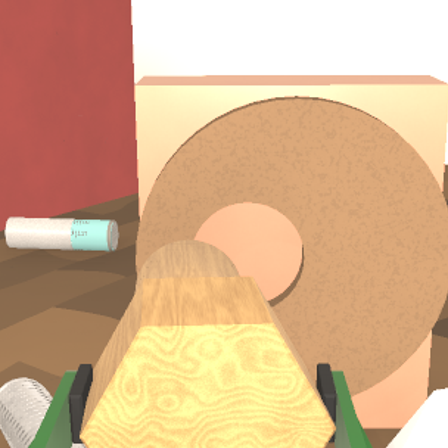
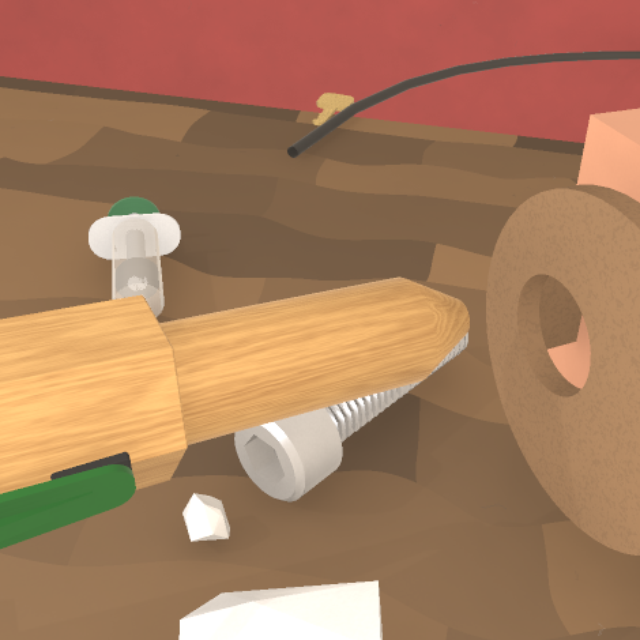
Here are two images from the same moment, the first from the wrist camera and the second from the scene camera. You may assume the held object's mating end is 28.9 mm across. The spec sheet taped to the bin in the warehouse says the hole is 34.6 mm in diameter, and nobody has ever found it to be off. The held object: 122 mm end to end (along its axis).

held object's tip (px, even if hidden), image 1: (187, 279)
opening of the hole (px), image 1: (247, 258)
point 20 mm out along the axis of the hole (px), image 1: (248, 277)
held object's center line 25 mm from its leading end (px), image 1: (189, 299)
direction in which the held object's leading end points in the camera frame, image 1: [-0.08, -0.30, 0.95]
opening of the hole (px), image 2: (551, 335)
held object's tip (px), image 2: (458, 317)
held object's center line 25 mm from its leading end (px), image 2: (382, 335)
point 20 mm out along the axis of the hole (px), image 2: (490, 351)
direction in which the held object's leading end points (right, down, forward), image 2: [0.83, -0.14, 0.54]
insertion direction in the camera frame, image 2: [0.88, -0.16, 0.45]
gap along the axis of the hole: 19.8 mm
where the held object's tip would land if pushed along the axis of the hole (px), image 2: (517, 303)
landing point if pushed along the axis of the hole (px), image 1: (190, 261)
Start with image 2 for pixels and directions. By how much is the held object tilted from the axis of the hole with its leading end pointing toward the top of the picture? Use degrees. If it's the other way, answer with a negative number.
0
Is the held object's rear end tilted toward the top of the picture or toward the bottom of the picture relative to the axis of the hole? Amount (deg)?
0 degrees
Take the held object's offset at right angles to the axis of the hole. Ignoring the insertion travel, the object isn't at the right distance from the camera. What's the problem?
It's too far from the camera.
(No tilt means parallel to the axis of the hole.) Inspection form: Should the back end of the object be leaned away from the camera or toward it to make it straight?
The back end should be leaned 6° away from the camera.
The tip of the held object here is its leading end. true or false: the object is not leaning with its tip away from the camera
false
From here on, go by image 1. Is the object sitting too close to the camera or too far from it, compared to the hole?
Too far
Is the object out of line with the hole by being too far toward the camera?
No
